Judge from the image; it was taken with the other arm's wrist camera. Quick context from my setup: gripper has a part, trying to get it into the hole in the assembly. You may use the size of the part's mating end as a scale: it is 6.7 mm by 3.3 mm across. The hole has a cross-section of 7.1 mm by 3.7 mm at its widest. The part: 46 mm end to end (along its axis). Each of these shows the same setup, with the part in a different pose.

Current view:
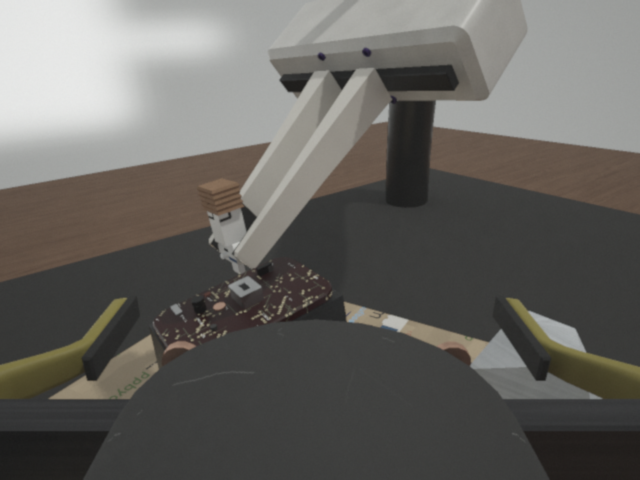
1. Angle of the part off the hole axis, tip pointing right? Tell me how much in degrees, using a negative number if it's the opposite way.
-1

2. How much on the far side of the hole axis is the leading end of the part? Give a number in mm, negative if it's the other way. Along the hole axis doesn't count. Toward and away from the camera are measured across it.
-3.7

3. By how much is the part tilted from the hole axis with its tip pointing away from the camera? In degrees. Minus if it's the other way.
-5

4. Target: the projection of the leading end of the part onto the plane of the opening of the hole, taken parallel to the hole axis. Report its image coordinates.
(244,290)

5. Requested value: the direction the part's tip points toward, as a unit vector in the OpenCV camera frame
[0.17, 0.91, 0.38]

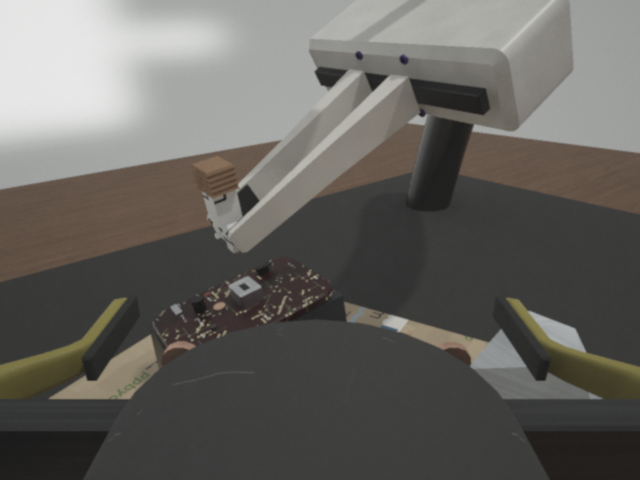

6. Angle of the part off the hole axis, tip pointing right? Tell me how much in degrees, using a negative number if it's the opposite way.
-1

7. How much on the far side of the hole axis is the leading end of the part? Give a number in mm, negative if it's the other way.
0.0

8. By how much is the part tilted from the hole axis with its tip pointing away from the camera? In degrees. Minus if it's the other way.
4

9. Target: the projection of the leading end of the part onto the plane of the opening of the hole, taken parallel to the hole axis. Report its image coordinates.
(244,286)

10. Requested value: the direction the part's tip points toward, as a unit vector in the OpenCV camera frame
[0.12, 0.85, 0.51]

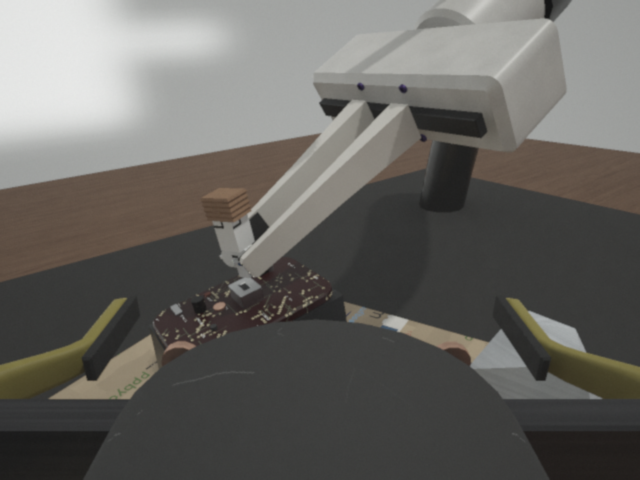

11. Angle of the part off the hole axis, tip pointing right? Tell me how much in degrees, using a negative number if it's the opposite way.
1

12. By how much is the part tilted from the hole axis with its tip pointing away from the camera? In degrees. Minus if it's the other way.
-3

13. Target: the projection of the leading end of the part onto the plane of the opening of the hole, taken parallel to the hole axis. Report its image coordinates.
(249,285)

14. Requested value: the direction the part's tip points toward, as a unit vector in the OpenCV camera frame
[0.18, 0.89, 0.41]

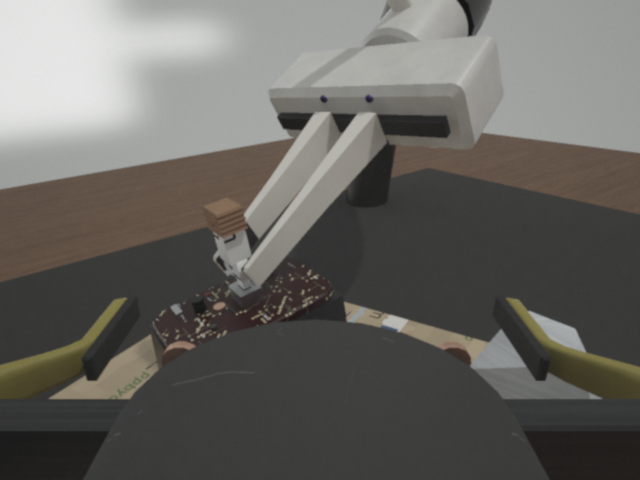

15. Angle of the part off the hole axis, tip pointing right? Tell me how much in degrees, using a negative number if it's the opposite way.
0

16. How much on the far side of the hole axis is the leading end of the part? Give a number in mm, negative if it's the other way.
0.1

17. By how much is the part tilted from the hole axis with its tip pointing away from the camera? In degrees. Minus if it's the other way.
0

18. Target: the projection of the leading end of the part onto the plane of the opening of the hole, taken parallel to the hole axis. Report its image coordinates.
(244,286)

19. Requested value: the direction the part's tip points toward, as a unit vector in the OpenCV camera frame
[0.16, 0.88, 0.45]

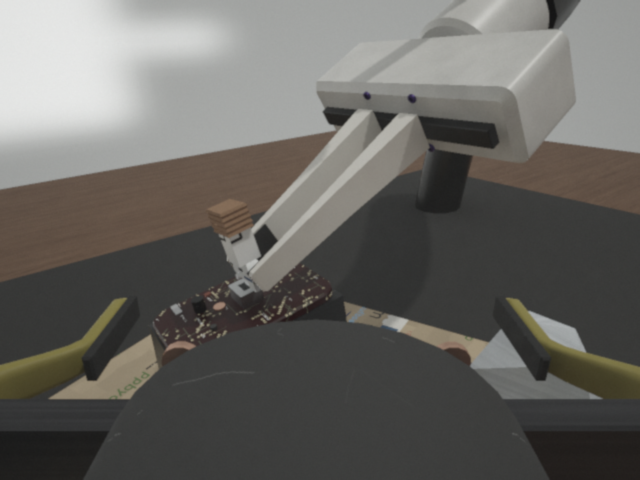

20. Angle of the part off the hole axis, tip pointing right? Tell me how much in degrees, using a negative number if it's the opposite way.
5

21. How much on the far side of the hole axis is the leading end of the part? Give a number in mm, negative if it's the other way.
-9.5

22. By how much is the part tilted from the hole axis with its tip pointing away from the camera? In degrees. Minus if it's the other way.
-5

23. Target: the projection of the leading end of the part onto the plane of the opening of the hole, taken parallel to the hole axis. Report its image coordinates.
(257,292)

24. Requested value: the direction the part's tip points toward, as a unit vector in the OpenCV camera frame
[0.26, 0.89, 0.38]

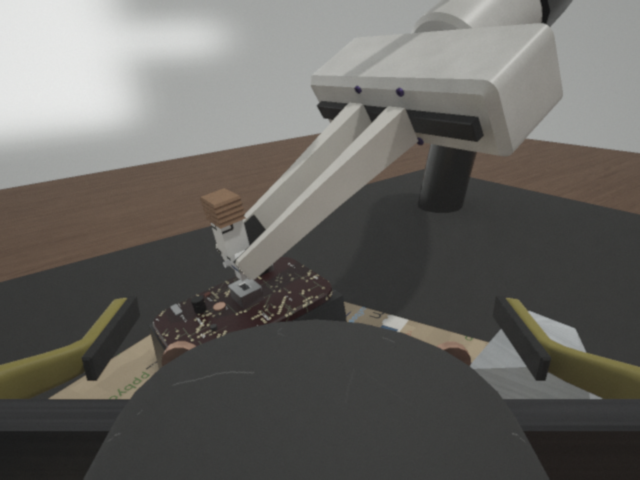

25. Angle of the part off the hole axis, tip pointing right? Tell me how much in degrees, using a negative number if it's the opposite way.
0

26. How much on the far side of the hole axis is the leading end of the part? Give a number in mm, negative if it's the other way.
0.0

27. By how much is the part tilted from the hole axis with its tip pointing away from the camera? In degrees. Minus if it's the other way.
0

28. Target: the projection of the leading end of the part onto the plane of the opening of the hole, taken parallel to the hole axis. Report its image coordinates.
(244,286)

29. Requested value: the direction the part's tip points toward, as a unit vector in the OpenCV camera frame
[0.16, 0.88, 0.45]

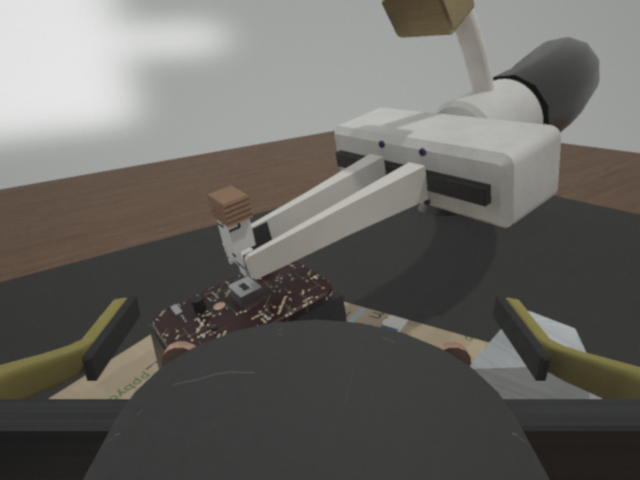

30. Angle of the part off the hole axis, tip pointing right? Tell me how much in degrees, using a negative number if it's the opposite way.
-1

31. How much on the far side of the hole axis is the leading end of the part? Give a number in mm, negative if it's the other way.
2.7

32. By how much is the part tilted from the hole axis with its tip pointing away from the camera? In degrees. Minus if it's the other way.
4

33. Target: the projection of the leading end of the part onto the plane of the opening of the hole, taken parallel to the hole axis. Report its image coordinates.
(248,282)

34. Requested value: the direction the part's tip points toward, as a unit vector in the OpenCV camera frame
[0.12, 0.86, 0.50]
